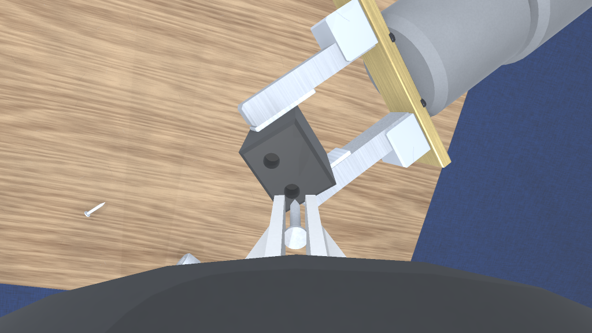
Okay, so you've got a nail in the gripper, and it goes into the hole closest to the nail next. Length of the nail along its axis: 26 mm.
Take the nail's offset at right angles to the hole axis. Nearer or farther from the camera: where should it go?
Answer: nearer

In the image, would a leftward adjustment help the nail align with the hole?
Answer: Yes

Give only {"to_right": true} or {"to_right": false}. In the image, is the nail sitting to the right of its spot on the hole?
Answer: {"to_right": true}

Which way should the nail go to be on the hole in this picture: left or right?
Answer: left
